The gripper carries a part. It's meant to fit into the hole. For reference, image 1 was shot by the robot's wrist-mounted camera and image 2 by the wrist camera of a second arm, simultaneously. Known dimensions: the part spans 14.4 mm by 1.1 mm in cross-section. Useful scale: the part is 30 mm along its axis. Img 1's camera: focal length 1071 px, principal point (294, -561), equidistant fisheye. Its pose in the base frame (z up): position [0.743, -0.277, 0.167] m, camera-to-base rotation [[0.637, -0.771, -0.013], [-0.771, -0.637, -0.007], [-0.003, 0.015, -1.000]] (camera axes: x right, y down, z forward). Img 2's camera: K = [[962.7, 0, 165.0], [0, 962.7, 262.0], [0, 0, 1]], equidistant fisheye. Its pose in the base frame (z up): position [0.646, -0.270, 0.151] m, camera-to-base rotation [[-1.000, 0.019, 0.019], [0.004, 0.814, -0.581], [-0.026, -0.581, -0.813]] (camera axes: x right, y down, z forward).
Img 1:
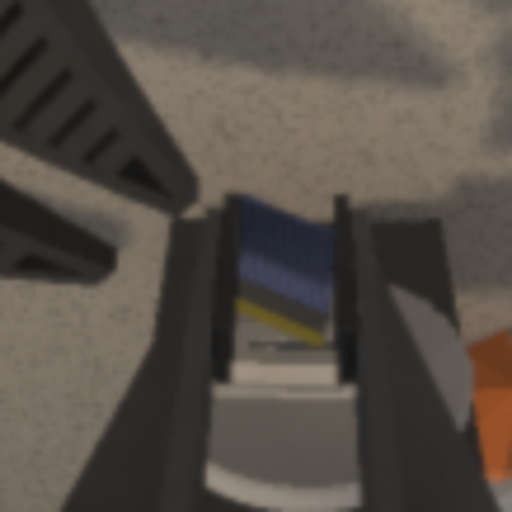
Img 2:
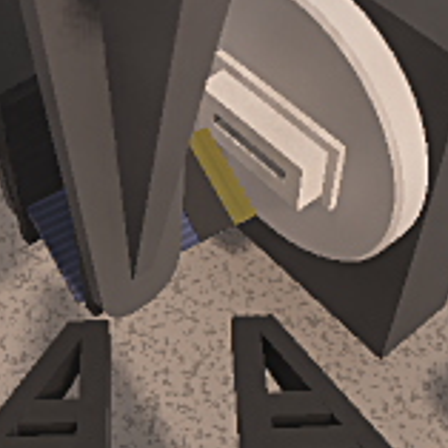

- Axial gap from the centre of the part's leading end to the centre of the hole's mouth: 6.4 mm
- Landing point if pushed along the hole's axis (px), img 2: (262, 150)

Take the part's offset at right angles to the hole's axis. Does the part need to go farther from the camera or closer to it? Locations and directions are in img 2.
Farther from the camera, by 3.4 mm.

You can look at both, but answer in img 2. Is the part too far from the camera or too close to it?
Too close to the camera, by 3.4 mm.
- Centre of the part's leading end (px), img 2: (229, 171)
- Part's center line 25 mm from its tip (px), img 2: (82, 240)

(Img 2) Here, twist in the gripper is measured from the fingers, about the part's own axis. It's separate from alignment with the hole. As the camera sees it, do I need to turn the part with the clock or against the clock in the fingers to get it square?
against

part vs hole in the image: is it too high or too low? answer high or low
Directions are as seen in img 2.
low

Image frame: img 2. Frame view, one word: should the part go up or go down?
up
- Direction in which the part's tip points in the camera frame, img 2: [0.79, -0.40, 0.46]
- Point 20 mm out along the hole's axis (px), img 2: (140, 214)

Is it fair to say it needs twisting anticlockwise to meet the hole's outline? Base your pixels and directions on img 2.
Yes

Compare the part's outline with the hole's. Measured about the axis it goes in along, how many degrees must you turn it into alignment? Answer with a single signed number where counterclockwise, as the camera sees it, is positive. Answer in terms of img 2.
+28 degrees
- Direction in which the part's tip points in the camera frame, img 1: [-0.05, 0.98, 0.17]
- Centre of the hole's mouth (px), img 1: (300, 344)
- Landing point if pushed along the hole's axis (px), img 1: (279, 352)
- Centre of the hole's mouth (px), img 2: (247, 146)

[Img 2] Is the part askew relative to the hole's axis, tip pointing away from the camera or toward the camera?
Away

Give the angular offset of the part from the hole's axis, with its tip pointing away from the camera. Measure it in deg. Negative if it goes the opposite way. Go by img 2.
7
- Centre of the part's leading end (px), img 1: (279, 327)
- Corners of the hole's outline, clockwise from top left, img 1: (250, 338), (350, 339), (350, 348), (249, 347)

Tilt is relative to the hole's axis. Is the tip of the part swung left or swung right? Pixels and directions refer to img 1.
It's swung left.

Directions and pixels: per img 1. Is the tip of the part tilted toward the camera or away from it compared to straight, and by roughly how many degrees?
Away from the camera, 9°
